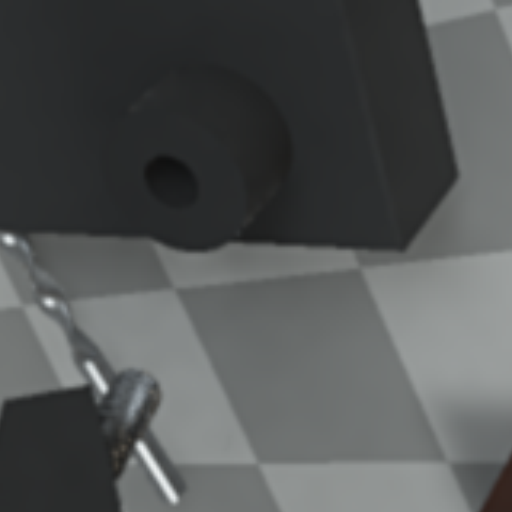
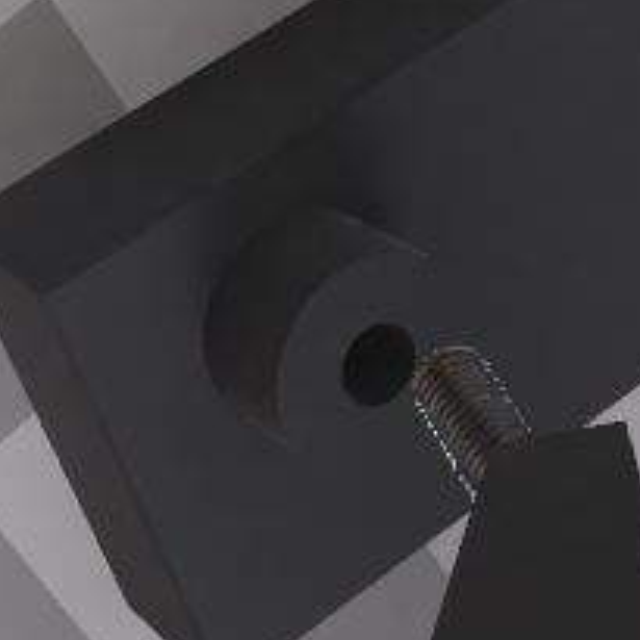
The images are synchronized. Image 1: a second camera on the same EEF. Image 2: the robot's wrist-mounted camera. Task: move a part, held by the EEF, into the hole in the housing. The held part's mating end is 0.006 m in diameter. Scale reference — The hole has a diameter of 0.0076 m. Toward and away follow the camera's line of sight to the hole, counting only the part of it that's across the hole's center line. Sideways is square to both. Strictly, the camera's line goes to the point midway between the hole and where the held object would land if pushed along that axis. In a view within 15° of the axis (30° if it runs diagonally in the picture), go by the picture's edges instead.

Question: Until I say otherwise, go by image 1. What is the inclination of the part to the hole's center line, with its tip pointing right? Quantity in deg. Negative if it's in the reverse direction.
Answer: -5

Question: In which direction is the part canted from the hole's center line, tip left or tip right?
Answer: Left

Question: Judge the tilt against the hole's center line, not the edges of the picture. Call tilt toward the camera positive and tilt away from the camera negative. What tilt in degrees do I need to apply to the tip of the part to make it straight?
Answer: +18°

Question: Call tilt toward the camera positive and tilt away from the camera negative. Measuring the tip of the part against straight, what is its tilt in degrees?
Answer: -18°

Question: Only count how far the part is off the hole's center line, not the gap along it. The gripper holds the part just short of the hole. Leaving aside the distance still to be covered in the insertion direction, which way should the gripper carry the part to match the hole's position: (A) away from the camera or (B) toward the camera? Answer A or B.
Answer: B

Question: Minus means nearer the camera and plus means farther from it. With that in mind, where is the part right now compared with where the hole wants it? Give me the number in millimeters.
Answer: +4.6 mm
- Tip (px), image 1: [137, 391]
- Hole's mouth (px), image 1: [171, 182]
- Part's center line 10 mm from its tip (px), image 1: [112, 434]
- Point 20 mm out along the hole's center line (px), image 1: [87, 266]
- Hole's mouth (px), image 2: [378, 364]
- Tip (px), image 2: [448, 376]
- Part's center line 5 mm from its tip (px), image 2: [473, 418]
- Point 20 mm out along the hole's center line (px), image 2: [517, 451]
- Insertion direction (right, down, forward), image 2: [-0.53, -0.20, 0.83]
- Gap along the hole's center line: 24.6 mm
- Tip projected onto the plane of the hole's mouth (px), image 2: [278, 274]
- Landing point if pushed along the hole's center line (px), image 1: [235, 276]

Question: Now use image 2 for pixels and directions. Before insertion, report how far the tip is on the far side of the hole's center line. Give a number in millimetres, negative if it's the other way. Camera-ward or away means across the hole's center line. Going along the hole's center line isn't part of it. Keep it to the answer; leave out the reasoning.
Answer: -14.1

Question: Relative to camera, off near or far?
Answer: Near
